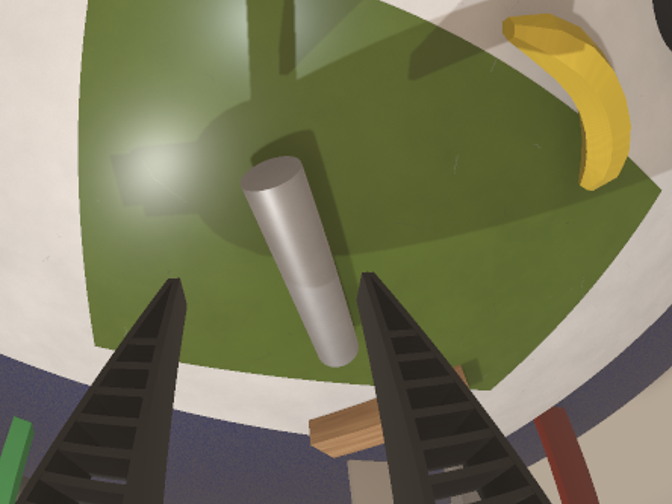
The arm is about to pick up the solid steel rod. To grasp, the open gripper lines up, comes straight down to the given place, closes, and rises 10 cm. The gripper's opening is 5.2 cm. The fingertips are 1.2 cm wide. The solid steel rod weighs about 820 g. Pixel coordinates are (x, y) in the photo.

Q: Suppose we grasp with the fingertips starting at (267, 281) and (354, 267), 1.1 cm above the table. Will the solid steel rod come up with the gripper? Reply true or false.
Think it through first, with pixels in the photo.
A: Way in: clear.
The fingers overlap it by 1.9 cm from their tips.
Width at the pads: 3.1 cm
Once gripped, the pads press on it about 10° from head-on.
Weight: about 820 g
Center of mass: (312, 280), 0.1 cm horizontally from the middle of where it's gripped
The pads can hold that.
Answer: true
